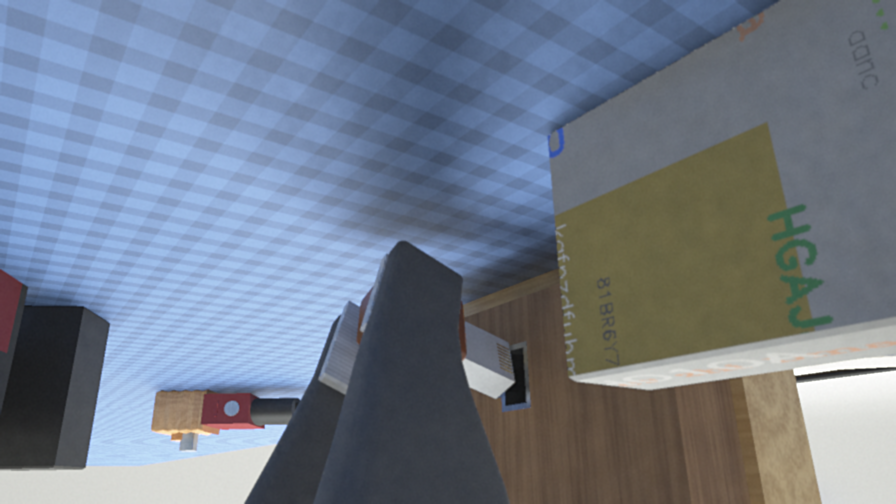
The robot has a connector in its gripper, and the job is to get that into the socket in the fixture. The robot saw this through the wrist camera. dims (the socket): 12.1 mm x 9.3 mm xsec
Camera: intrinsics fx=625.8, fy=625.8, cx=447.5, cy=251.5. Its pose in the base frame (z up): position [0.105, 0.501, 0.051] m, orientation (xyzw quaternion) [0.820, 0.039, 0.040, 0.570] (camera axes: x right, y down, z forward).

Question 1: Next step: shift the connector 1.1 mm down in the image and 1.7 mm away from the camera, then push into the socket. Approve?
Not yet. That move goes the wrong way. Swing the connector's tail end 16° down in the image and 7° toward the camera, pivoting on its tip. Roll it 27° clockwise, as seen from its tail end. Move the connector 1.1 mm down in the image and 1.7 mm toward the camera. Then guide it straight in.

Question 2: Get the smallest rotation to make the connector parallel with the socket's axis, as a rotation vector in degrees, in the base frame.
[9, 15, -4]

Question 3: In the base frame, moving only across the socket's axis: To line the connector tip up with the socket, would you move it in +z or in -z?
+z

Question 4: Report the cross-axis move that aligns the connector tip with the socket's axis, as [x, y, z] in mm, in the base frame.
[0.7, 1.2, 1.5]

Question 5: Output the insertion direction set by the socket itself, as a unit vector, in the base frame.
[0.87, -0.49, 0.00]

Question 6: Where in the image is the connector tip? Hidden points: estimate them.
(503, 370)

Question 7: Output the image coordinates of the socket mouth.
(514, 376)

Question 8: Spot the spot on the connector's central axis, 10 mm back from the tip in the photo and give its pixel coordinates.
(467, 353)

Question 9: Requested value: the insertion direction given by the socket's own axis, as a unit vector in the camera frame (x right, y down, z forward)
[0.81, 0.19, 0.55]

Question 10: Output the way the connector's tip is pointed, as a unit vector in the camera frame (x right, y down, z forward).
[0.82, 0.44, 0.37]

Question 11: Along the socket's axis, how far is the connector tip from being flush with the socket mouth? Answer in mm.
2.0 mm

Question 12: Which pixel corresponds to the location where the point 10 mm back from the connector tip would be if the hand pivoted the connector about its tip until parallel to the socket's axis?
(467, 366)

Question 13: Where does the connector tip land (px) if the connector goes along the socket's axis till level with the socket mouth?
(509, 371)
